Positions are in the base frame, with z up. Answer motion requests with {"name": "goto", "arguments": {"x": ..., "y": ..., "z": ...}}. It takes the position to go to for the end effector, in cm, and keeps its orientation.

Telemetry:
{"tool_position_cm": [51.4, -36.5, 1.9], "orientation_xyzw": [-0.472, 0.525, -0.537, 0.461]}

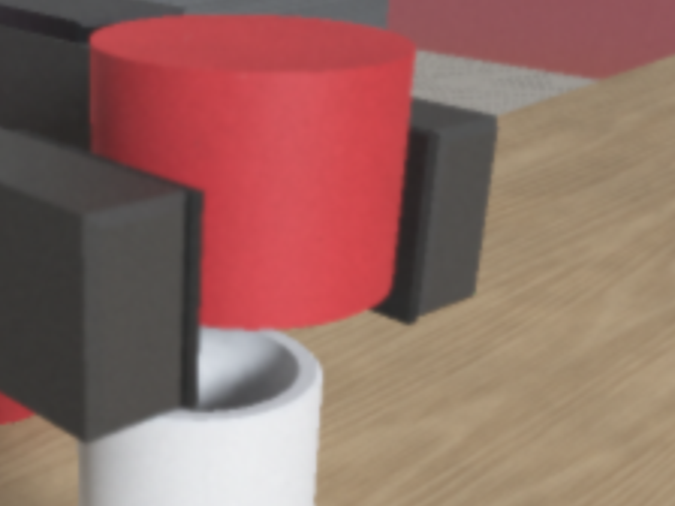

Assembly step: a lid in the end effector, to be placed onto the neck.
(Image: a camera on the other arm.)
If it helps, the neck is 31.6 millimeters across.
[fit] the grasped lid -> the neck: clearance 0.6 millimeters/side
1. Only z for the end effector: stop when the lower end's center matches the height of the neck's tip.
{"name": "goto", "arguments": {"x": 51.4, "y": -36.5, "z": 0.5}}
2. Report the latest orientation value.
[-0.472, 0.525, -0.537, 0.461]
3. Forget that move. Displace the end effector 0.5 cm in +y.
{"name": "goto", "arguments": {"x": 51.4, "y": -36.0, "z": 1.9}}
